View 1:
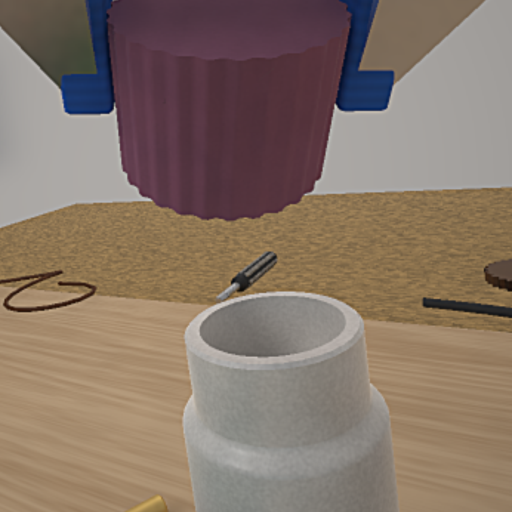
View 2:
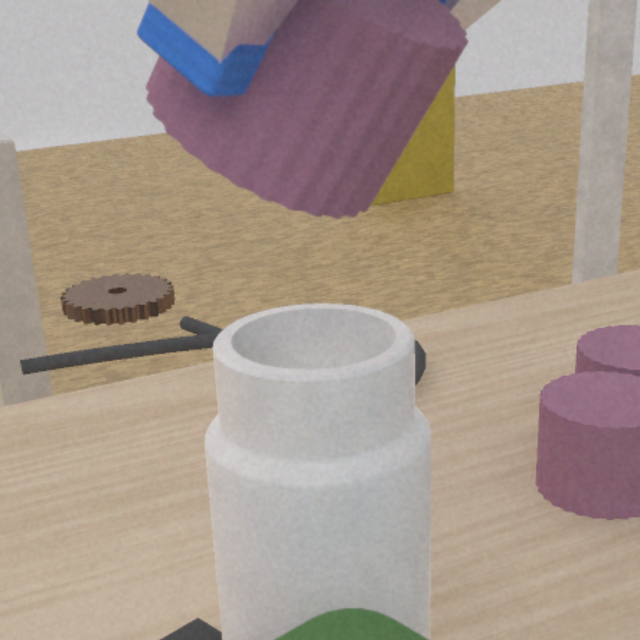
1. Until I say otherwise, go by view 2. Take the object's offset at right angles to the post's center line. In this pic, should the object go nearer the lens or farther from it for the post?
Farther
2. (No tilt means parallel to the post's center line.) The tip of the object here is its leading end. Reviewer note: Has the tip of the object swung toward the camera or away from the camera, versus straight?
The tip has swung 13° away from the camera.
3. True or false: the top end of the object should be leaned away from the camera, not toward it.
True
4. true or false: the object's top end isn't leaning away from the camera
true
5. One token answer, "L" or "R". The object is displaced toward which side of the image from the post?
L
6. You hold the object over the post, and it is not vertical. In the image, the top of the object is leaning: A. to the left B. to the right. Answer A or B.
B
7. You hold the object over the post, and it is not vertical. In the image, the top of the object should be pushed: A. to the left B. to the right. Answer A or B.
A
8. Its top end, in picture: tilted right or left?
right
